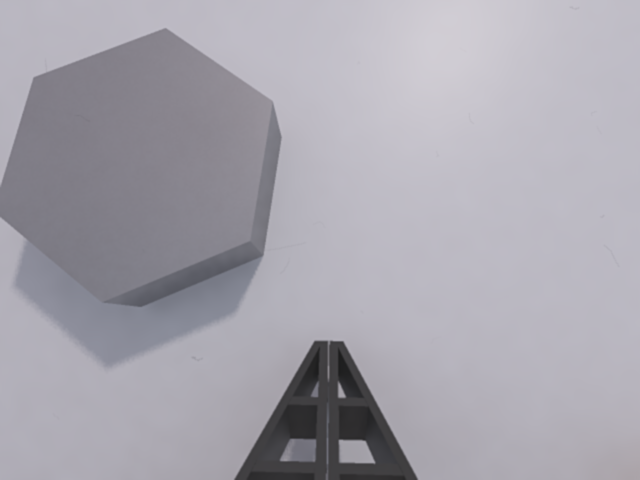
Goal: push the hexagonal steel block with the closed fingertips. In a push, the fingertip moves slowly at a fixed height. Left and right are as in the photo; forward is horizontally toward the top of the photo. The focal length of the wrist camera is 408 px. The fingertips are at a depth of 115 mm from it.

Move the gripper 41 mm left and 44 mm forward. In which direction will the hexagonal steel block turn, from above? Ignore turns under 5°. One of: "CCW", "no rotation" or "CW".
no rotation
